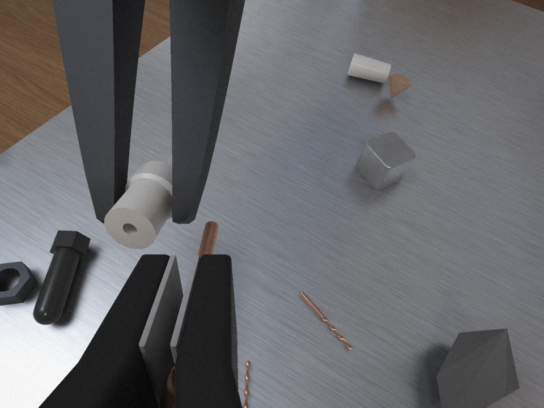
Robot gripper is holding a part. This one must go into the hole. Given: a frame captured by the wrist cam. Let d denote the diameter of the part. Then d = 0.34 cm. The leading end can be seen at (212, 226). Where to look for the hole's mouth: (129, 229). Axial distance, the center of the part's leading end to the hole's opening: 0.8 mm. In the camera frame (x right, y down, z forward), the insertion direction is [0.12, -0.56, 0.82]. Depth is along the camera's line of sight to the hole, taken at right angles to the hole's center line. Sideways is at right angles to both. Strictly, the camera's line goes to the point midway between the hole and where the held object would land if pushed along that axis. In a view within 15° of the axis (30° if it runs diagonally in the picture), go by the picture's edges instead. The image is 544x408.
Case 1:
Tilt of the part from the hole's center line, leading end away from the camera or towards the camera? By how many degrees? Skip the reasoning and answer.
5° away
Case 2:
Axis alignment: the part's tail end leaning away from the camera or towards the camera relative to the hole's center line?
towards
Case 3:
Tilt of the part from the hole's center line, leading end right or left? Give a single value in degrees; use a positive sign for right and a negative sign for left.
-5
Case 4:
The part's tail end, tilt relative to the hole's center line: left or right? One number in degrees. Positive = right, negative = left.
5
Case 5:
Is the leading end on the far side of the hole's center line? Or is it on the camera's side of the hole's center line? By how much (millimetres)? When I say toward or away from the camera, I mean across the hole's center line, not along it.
15 mm to the camera's side
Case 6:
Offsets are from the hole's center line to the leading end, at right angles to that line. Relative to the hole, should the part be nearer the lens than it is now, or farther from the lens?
Farther
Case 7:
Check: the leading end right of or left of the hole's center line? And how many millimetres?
18 mm right
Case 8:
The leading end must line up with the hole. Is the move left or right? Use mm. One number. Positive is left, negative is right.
18
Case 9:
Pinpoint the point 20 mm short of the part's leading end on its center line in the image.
(198, 283)
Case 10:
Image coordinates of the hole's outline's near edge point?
(132, 224)
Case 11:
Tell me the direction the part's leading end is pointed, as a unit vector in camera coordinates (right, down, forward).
[0.00, -0.54, 0.84]
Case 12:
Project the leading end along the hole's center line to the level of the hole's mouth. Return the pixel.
(212, 224)
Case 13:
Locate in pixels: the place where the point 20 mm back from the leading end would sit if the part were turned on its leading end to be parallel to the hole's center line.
(187, 285)
